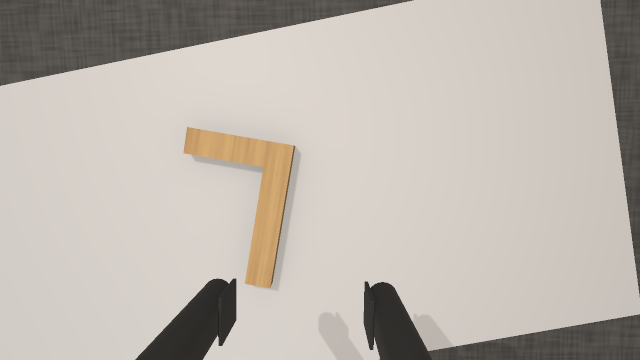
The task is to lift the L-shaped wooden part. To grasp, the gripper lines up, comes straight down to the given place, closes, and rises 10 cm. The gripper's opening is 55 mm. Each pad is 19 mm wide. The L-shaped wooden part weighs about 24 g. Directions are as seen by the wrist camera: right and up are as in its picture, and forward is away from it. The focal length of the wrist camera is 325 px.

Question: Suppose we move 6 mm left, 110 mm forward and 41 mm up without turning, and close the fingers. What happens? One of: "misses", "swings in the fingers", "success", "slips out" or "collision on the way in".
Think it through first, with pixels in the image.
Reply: Open fingertips: (265, 194) and (336, 195)
Their height above the table: 5 mm
Way in: a finger hits the L-shaped wooden part at (262, 197).
Answer: collision on the way in

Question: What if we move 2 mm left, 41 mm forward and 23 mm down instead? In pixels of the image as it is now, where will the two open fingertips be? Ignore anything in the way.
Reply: (251, 313) and (350, 315)

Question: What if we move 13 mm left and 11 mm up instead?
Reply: (205, 273) and (332, 275)

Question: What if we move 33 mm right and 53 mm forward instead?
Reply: (315, 266) and (408, 268)

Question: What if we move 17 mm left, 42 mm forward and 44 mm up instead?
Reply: (224, 194) and (322, 195)

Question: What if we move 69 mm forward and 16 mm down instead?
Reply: (263, 284) and (349, 286)

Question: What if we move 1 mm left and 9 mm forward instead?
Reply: (240, 291) and (360, 294)

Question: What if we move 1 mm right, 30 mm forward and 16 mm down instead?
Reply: (254, 308) and (359, 310)
